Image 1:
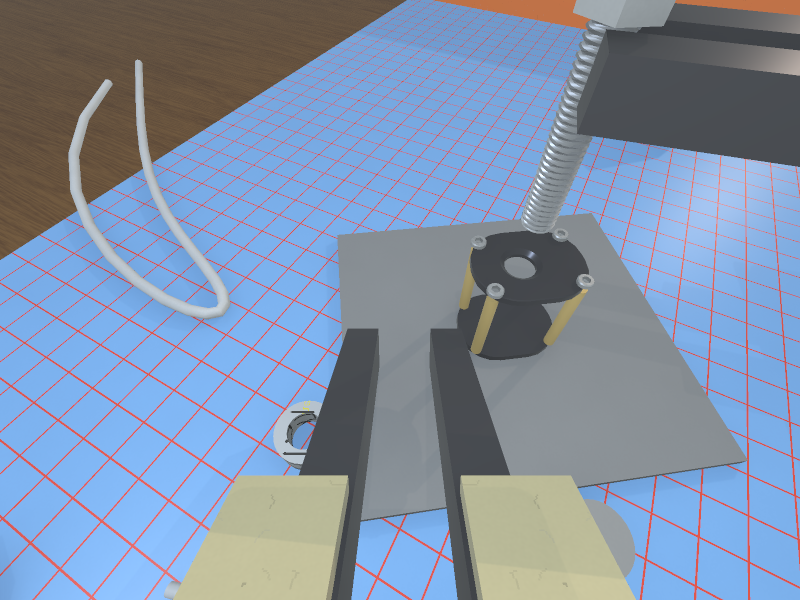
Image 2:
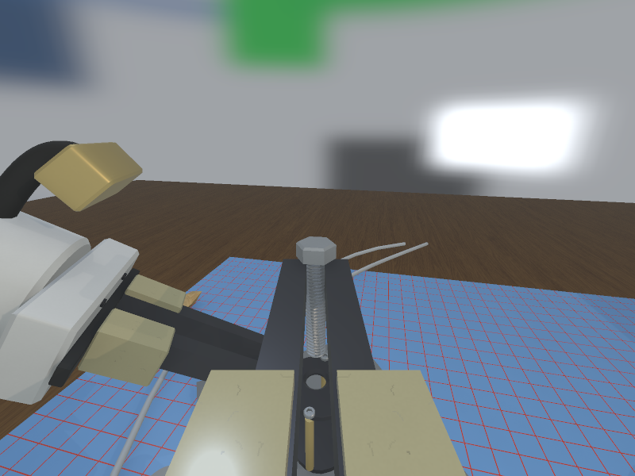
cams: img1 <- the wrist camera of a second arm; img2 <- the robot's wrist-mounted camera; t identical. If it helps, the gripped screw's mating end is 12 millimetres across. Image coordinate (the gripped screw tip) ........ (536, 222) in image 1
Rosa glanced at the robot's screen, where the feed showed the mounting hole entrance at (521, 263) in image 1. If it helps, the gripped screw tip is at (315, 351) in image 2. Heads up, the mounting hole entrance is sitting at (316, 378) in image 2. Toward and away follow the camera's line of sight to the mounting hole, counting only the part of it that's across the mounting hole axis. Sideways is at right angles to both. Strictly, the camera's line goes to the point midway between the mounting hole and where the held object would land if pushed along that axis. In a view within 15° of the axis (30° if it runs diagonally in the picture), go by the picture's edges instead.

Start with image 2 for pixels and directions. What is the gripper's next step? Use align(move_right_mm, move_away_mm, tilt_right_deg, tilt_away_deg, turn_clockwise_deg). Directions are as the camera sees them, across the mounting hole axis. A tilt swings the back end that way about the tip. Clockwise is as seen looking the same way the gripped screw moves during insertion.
align(0.2, -0.1, 0, 0, 0)
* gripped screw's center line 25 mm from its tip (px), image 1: (560, 160)
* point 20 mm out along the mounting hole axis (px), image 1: (535, 226)
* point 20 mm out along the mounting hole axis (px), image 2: (316, 353)
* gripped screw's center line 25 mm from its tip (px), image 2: (315, 316)
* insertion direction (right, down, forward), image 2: [0.00, 0.94, 0.34]
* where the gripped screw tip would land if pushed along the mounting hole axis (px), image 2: (315, 378)
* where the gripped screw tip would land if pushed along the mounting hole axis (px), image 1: (521, 263)
